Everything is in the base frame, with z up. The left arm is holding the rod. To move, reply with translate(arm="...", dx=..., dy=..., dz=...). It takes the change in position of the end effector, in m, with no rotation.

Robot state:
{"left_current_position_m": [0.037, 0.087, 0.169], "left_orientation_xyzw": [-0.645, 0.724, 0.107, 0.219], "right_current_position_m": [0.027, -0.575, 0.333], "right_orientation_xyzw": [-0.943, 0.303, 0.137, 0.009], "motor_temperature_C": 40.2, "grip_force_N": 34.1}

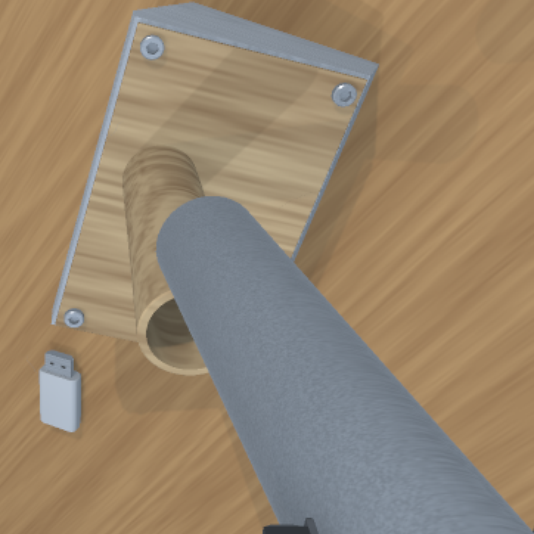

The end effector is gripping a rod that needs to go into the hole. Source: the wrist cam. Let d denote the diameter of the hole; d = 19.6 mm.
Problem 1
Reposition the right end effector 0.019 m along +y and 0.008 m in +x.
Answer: translate(arm="right", dx=0.008, dy=0.019, dz=0.000)
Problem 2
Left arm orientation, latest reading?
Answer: [-0.645, 0.724, 0.107, 0.219]
